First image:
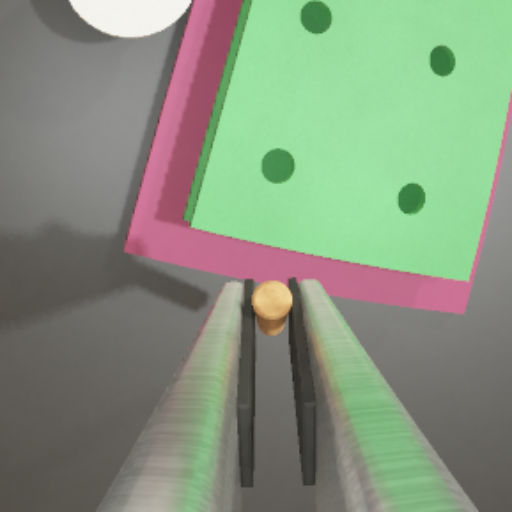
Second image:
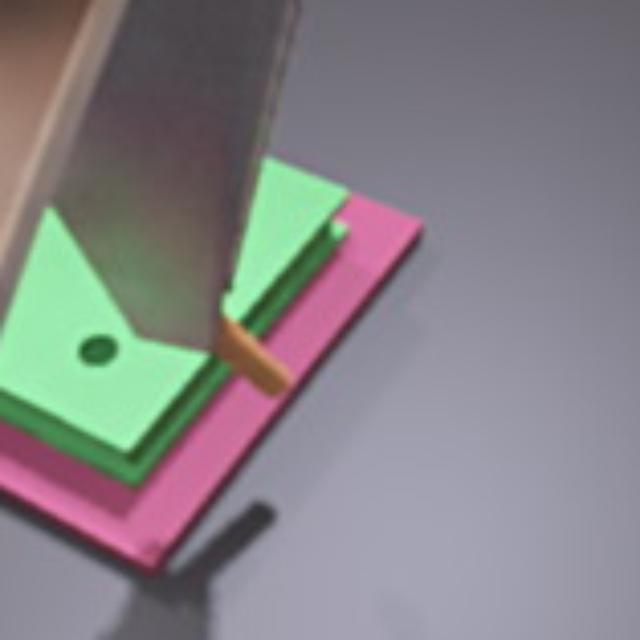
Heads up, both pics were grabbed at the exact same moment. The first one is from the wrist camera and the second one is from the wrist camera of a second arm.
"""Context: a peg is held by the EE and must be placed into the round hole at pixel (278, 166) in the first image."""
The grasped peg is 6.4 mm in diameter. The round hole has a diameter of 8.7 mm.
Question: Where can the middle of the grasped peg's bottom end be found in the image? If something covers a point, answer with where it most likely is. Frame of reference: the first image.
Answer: [271, 322]
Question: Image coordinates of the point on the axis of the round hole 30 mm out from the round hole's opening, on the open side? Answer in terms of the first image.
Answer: [323, 176]
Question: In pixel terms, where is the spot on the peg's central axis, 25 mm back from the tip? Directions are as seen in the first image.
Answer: [271, 314]
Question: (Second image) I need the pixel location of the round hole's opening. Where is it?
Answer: [98, 350]
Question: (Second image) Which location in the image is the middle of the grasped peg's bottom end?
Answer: [277, 384]
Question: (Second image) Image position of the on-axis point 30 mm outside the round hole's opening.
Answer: [75, 243]
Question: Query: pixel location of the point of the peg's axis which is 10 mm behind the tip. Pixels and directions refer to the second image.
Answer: [250, 360]
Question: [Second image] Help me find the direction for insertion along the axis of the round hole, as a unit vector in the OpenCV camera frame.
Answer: [0.03, 0.50, 0.87]
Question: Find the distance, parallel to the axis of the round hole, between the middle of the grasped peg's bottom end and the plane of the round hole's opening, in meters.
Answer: 0.0056 m
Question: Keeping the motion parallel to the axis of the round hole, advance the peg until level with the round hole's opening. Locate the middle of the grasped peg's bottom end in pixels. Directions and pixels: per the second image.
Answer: [278, 403]
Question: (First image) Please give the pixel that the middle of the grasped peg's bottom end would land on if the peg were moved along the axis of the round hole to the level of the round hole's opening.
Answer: [264, 316]
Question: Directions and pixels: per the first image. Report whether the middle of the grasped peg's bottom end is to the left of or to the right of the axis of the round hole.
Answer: Left
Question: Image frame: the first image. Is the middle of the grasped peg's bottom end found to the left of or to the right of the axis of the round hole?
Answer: Left
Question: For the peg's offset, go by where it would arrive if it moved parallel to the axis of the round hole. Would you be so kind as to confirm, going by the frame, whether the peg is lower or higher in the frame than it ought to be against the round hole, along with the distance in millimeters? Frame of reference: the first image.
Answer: Lower, 38.0 mm
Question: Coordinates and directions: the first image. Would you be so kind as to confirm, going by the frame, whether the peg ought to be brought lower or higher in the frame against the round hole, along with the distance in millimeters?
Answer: Higher, 38.0 mm
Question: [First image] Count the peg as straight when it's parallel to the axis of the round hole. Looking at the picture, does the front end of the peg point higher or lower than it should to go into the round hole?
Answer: lower
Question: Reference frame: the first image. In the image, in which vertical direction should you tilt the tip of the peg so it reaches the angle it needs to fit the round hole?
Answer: Up
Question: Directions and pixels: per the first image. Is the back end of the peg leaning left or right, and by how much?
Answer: Left, 15°
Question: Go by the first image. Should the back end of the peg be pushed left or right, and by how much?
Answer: Right, 15°
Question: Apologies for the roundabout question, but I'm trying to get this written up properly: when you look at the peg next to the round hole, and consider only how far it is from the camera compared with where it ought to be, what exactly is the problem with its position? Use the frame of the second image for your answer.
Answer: It's too close to the camera
